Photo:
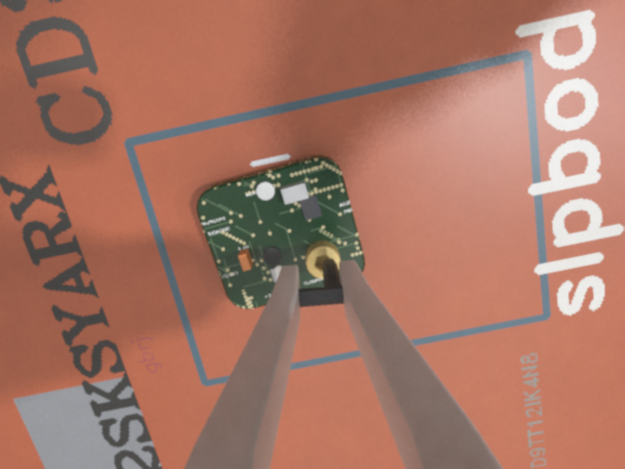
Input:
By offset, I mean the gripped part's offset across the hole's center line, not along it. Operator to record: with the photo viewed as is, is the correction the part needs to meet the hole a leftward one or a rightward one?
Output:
Leftward
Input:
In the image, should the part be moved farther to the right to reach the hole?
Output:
No
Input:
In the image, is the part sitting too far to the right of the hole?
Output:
Yes
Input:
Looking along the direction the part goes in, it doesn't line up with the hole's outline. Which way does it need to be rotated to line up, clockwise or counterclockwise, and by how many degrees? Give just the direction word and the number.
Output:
counterclockwise 11
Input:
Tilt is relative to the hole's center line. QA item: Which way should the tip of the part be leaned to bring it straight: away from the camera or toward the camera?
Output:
The tip should be leaned 2° toward the camera.
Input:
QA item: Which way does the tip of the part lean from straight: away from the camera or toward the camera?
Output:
The tip leans 2° away from the camera.
